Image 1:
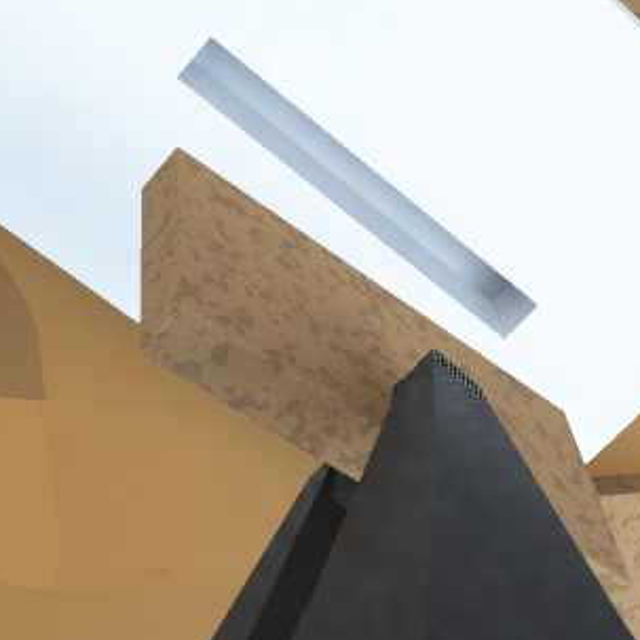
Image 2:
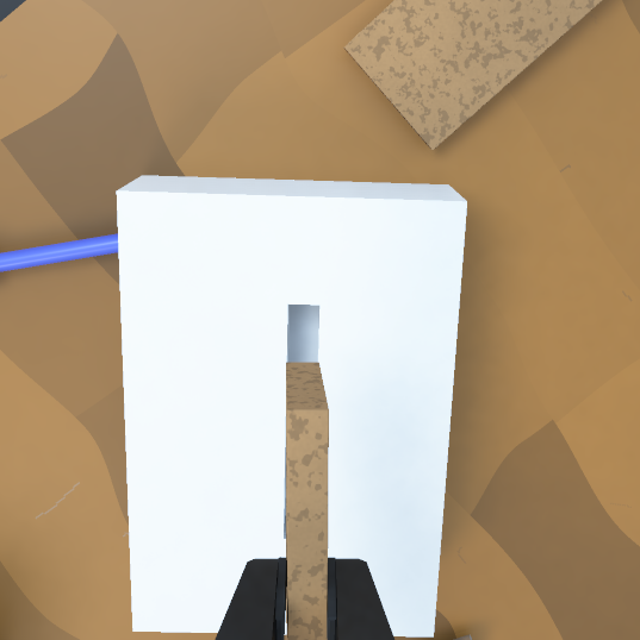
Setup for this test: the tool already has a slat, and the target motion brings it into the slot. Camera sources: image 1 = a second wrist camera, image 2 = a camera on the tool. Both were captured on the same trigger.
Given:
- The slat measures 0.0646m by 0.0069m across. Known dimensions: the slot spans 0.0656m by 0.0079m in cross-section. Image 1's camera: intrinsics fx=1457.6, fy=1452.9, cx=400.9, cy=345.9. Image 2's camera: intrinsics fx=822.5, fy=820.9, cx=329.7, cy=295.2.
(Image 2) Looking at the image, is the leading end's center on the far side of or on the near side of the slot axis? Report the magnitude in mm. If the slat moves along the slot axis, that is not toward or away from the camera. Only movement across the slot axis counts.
2 mm to the far side
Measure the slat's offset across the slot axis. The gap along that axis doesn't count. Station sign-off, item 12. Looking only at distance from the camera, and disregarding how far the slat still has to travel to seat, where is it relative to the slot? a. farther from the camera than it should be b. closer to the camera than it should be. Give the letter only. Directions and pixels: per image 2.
a
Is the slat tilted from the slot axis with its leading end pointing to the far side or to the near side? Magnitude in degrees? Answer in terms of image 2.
7° to the far side
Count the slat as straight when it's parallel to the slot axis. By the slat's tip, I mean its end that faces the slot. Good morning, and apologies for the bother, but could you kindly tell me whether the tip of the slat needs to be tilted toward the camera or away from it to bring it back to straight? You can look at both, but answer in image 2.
Toward
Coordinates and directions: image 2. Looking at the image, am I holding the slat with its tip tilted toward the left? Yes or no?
Yes
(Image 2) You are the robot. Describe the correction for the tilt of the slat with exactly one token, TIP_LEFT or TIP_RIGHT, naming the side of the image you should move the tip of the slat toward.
TIP_RIGHT
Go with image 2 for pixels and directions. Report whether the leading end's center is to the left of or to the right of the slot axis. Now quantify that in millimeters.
1 mm right
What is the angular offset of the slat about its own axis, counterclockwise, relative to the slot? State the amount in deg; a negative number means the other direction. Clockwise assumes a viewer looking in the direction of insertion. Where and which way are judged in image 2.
1
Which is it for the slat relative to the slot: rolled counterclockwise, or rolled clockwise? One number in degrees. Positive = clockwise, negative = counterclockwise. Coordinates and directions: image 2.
-1
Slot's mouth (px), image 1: (366, 196)
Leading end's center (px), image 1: (368, 307)
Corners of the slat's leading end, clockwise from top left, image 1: (177, 145), (563, 410), (528, 443), (141, 187)
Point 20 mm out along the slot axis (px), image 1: (374, 249)
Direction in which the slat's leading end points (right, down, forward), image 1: [-0.14, -0.55, 0.82]
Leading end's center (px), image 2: (302, 510)
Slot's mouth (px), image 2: (300, 426)
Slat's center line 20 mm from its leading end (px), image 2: (305, 553)
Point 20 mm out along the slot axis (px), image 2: (298, 462)
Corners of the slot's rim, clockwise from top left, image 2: (287, 304), (319, 305), (312, 539), (283, 538)
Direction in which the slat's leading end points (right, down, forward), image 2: [-0.06, -0.15, 0.99]
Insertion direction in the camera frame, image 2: [-0.01, -0.27, 0.96]
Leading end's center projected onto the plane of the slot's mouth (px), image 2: (305, 432)
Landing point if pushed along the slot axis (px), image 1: (353, 196)
